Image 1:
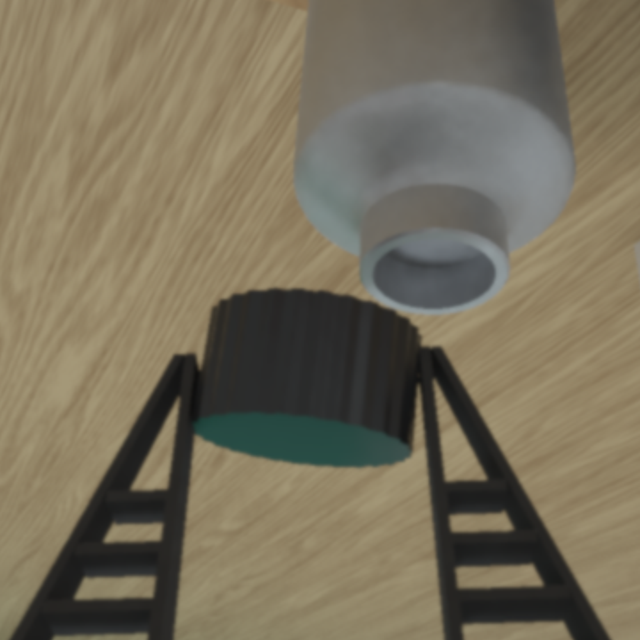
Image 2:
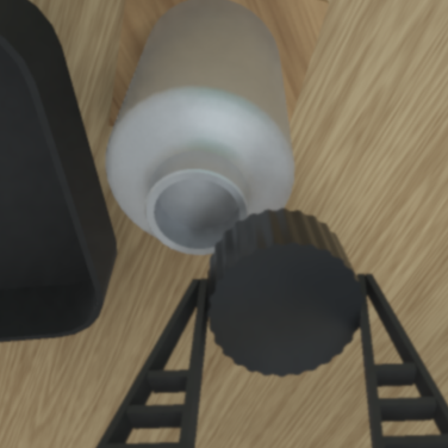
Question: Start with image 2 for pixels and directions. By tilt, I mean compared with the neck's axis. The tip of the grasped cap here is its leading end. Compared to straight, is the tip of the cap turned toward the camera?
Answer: No

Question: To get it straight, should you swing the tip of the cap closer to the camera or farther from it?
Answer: closer

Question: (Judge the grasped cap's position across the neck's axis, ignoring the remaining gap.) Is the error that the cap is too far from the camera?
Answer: Yes

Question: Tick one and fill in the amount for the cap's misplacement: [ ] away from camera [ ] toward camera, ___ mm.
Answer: Away from camera, 5.1 mm

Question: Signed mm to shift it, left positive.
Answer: 18.9 mm

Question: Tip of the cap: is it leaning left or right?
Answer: Left.
